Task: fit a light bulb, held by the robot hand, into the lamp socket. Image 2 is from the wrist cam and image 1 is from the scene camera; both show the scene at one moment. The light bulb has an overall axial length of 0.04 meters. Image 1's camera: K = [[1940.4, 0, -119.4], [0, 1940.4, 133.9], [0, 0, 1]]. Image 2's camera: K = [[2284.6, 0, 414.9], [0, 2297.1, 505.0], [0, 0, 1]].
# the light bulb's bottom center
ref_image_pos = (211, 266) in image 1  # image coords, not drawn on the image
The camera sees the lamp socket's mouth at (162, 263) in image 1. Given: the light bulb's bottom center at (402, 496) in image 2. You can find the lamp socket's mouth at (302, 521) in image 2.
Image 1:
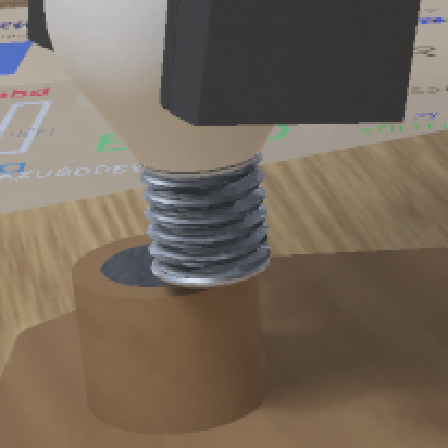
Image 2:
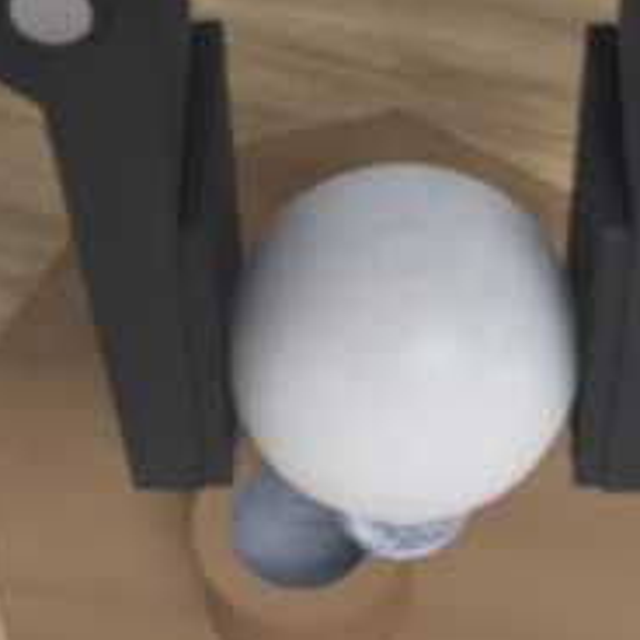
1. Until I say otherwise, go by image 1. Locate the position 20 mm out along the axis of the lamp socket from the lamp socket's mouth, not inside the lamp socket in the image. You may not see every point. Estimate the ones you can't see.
(142, 76)

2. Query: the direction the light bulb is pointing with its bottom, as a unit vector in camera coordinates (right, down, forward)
[0.14, 0.95, 0.28]

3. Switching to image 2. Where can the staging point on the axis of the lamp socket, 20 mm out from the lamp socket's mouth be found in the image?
(292, 417)

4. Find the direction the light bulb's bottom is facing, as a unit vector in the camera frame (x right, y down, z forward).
[-0.01, 0.40, 0.91]

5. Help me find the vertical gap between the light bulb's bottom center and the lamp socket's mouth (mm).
2 mm

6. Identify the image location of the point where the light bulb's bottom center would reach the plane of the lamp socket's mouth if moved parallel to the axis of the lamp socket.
(402, 505)

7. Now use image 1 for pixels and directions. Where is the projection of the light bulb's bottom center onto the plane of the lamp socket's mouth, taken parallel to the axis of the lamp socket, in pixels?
(213, 285)

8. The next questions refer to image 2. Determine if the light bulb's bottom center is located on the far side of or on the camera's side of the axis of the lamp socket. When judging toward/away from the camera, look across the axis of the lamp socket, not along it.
far side

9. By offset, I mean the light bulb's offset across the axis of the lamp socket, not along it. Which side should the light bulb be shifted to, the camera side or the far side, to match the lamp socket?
The camera side, 1 mm.

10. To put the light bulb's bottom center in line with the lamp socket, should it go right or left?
left

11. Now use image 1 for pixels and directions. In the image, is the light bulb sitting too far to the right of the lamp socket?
Yes

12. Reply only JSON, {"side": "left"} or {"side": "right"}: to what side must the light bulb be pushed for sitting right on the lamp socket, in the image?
{"side": "left"}
